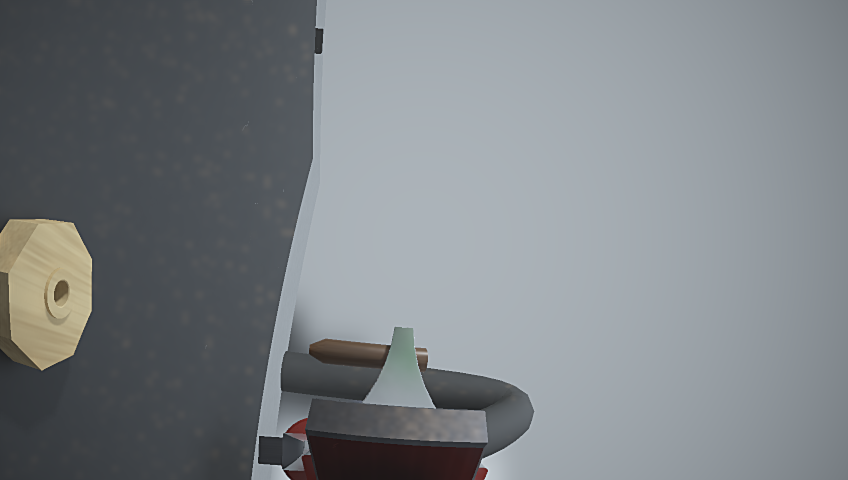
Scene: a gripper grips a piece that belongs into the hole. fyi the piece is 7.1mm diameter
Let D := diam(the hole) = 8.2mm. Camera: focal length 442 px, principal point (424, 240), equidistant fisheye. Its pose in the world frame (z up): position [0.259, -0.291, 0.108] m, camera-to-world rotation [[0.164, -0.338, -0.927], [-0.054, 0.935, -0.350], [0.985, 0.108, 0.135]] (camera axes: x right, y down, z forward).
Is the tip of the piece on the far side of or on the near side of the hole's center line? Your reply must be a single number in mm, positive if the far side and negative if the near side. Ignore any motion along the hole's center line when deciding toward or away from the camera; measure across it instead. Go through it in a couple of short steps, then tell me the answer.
Leading end at (309, 349), hole at (62, 293)
Gap along the axis ≈ 81.2 mm
Pushed straight in, it lands at (66, 308)
Its miss has a component of 6.5 px to the far side
Scale that way ≈ 1.78 px/mm
Offset = 6.5 / 1.78 = 3.7 mm
So: 3.7

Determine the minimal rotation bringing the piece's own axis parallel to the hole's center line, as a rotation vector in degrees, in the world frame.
[0, 7, 0]

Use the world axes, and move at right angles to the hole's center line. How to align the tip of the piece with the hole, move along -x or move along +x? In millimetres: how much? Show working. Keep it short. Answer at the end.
Move toward the bottom of the picture ≈ -4.2 mm, along [-0.11, 0.99, 0.00]
Move to the far side ≈ -3.6 mm, along [-0.99, -0.11, 0.00]
x: -4.2 × -0.11 + -3.6 × -0.99 = 4.0 mm
So: 4.0 mm +x

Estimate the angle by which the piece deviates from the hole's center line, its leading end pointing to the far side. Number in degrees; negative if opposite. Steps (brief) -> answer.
If it were straight, the piece would be seen about 84° from end-on
It's seen about 91° from end-on
Its tail end leans 91 - 84 = 7° to the far side, so its leading end points to the near side
So: -7

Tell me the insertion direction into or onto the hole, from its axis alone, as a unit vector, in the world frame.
[0.00, 0.00, -1.00]

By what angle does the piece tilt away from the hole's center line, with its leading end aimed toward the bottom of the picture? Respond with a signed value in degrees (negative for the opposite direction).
0

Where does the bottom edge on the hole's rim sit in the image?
(60, 306)

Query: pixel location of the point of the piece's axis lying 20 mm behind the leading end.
(380, 356)

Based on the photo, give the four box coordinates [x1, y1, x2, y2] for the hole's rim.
[54, 280, 69, 306]
